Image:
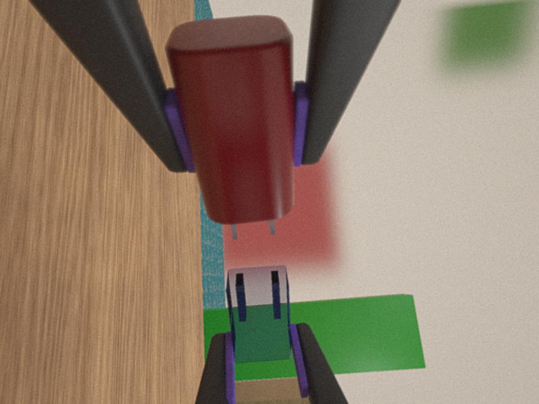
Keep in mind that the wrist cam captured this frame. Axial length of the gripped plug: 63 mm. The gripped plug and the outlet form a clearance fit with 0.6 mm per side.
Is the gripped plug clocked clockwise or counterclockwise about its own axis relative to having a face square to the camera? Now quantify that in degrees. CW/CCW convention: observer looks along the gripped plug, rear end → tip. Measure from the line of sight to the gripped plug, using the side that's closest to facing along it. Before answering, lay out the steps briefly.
Across its tip, its midline runs from (233, 233) to (274, 228)
Square to the camera, that would run from (233, 233) to (273, 228)
So it's rolled about 1° clockwise
Answer: clockwise, 1°
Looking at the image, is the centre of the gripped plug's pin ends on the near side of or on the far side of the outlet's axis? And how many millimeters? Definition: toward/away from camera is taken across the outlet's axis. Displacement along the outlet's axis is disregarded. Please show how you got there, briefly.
Tip at (253, 231), outlet at (257, 277)
Gap along the axis ≈ 16.9 mm
Pushed straight in, it lands at (256, 271)
Its miss has a component of 6.1 px to the far side
Scale that way ≈ 1.65 px/mm
Offset = 6.1 / 1.65 = 3.7 mm
Answer: far side, 3.7 mm
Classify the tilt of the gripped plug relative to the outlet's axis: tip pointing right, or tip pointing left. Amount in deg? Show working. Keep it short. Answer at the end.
Tip at (253, 231)
50 mm back along its center line: (236, 90)
If it were straight, that would be at (241, 76)
The difference has a component of 6.2 px left
At about 3.79 px/mm, that's 6.2 / 3.79 = 1.6 mm
Its rear end leans asin(1.6 / 50) = 2° that way, so its tip points right
Answer: right, 2°
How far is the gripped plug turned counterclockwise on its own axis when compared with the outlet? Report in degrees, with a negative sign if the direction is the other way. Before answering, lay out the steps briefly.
Across its tip, its midline runs from (233, 233) to (274, 228)
Matched to the outlet, that would run from (233, 232) to (274, 229)
So it's rolled about 2° counterclockwise
Answer: 2
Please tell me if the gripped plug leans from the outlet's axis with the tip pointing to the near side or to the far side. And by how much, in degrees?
far side, 18°
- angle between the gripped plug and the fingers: 17°
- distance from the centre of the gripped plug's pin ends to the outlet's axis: 3.7 mm
